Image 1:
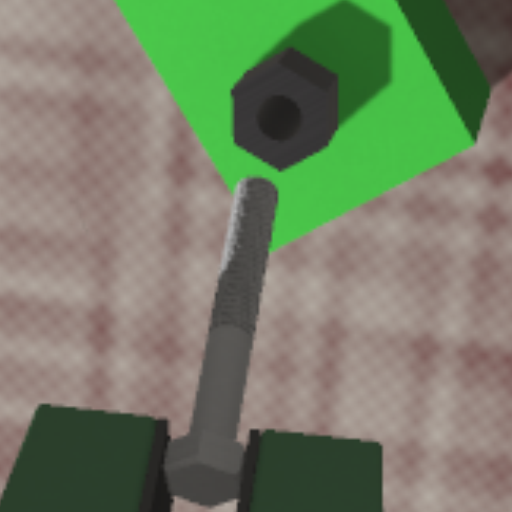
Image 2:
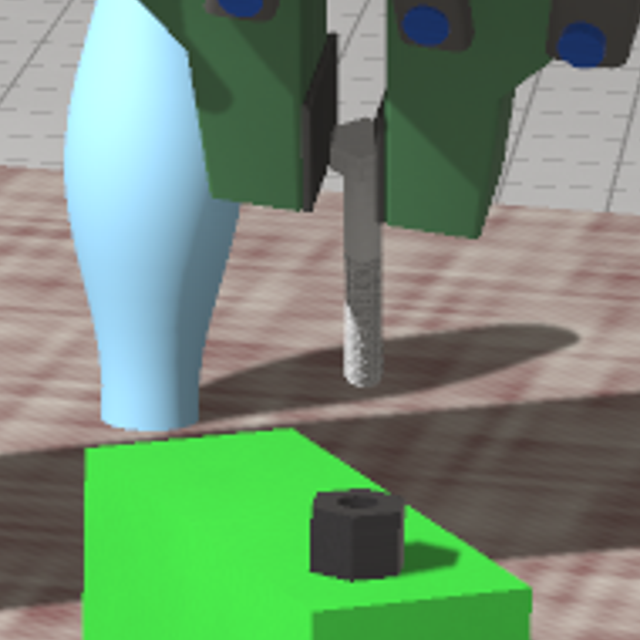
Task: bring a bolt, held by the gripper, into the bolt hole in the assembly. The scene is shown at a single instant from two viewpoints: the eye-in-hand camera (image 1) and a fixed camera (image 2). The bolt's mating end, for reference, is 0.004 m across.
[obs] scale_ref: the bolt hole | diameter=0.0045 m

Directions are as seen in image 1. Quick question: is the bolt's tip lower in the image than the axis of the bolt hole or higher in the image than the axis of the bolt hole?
Lower
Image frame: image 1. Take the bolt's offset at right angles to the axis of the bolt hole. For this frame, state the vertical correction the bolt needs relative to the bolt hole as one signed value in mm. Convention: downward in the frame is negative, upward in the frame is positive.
+3 mm
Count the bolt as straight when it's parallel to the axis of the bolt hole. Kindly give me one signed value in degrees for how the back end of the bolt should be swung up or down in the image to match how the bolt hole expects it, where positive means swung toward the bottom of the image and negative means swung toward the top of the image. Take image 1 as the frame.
-28°
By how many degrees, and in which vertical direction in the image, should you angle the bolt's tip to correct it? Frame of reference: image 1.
28° down
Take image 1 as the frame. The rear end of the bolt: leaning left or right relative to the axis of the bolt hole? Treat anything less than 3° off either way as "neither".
neither
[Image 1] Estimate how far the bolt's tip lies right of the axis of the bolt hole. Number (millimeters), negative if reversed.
1
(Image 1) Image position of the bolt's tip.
x=257, y=190
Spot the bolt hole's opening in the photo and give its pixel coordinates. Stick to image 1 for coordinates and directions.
x=279, y=118
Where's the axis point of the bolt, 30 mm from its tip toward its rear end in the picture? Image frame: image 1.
x=208, y=459
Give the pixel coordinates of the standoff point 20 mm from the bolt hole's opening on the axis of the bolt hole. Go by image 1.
x=237, y=176
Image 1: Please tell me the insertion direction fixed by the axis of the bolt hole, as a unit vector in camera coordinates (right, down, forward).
[0.10, -0.42, 0.90]
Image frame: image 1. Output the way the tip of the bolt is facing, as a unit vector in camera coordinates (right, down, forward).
[0.07, -0.80, 0.59]
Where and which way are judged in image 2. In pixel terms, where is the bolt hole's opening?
x=358, y=502
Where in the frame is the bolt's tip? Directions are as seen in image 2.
x=364, y=375
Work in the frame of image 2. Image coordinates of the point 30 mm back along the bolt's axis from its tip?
x=362, y=157
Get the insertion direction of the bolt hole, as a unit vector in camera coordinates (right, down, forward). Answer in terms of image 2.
[-0.02, 0.97, 0.23]
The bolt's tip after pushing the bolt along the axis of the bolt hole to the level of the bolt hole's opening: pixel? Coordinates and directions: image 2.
x=360, y=510
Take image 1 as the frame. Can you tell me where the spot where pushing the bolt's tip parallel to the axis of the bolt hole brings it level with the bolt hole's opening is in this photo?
x=285, y=147
